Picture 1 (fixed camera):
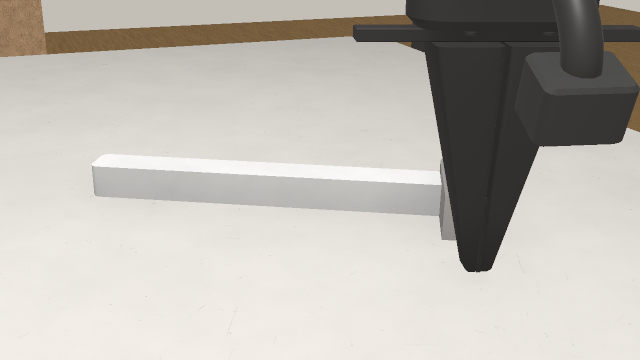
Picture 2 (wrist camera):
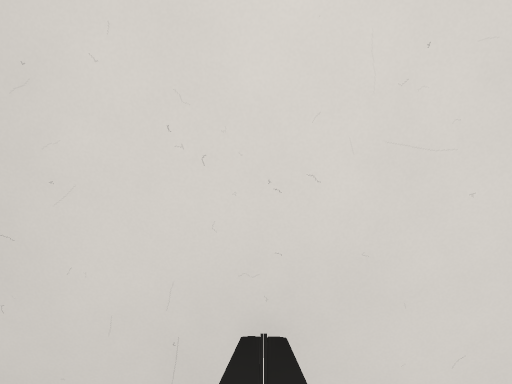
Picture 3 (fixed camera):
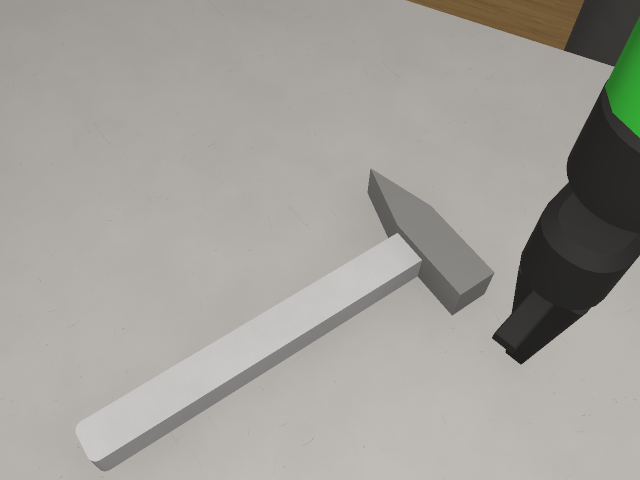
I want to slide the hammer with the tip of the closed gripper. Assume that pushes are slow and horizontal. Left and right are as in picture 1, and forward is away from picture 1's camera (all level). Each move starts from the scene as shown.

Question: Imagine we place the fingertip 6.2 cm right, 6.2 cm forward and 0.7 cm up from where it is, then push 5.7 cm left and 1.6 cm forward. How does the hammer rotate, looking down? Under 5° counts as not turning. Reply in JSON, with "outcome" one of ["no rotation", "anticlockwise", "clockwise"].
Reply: {"outcome": "no rotation"}

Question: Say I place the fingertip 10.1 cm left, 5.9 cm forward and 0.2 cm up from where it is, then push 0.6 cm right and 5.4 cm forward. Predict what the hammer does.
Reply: It slides, and turns clockwise by about 20° (seen from above).

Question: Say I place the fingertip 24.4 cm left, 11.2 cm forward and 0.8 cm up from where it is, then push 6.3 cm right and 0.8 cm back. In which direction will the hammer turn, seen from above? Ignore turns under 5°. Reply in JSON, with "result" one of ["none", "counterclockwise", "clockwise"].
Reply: {"result": "none"}

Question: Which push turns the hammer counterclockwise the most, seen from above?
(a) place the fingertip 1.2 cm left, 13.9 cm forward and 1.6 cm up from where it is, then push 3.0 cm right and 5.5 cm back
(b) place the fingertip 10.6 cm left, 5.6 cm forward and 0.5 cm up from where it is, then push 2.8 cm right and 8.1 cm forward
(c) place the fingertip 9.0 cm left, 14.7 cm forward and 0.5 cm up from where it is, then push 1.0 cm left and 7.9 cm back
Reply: (c)

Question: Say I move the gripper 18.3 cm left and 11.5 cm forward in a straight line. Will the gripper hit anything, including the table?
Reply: Yes

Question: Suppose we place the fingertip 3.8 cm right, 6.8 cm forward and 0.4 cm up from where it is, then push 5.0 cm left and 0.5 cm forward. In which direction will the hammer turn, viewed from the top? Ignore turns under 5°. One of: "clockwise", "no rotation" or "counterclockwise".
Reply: clockwise

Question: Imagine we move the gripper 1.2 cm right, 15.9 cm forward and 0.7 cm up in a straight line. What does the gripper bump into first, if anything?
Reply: The hammer

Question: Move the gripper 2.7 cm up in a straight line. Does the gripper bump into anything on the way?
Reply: No

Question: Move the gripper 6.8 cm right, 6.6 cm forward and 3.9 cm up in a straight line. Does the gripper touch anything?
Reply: No.

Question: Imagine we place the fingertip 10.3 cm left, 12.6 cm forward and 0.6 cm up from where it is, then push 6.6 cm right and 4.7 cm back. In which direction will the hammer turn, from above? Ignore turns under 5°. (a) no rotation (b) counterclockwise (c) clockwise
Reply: b

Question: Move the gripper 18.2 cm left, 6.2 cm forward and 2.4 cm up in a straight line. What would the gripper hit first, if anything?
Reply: Nothing

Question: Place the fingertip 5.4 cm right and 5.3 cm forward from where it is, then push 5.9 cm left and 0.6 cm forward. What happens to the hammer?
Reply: It slides, and turns clockwise by about 30° (seen from above).
